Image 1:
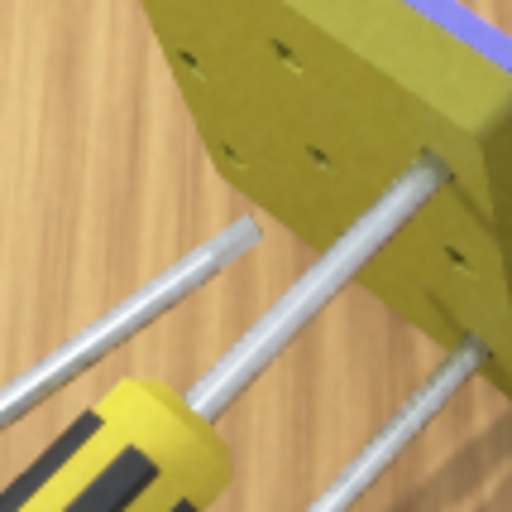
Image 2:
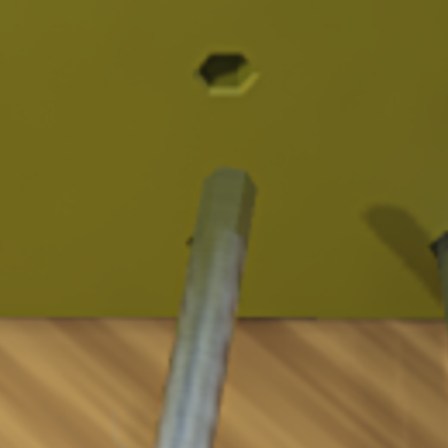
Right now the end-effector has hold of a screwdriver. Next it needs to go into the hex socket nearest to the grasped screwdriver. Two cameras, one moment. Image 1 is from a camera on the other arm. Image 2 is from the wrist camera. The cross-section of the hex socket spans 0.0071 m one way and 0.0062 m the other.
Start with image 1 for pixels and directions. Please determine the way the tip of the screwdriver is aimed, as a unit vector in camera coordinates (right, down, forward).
[0.76, -0.57, 0.31]

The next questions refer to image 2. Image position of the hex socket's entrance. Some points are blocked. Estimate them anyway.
(226, 74)

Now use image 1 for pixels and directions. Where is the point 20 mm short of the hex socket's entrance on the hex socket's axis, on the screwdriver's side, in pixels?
(246, 234)

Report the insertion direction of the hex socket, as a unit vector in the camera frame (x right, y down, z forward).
[0.64, -0.68, 0.36]

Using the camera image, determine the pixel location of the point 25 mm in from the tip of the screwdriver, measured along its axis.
(142, 307)

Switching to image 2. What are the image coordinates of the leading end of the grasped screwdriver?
(231, 181)

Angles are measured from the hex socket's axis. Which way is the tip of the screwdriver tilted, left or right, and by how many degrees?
Right, 9 degrees

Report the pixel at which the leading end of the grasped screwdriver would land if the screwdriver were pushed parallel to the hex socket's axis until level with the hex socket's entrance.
(225, 75)

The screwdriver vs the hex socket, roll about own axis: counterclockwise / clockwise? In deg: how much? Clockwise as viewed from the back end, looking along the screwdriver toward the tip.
2 degrees clockwise

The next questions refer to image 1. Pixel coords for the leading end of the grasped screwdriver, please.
(255, 225)

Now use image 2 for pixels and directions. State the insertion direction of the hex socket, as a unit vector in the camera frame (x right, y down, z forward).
[0.01, -0.86, 0.51]

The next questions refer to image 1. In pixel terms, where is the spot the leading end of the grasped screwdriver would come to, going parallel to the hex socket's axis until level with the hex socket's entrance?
(321, 160)

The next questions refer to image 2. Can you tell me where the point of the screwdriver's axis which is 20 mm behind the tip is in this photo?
(207, 315)

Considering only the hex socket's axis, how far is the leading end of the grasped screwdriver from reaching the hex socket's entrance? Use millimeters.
17.6 mm

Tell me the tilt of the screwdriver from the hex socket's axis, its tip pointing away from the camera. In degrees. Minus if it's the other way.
2

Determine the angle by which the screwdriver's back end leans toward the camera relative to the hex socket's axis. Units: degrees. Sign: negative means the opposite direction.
2

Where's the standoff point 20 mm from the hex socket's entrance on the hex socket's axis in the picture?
(231, 196)

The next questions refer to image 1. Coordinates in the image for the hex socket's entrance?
(321, 160)

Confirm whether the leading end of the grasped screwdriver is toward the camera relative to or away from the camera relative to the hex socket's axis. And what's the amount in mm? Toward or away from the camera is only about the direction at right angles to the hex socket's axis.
0.1 mm away
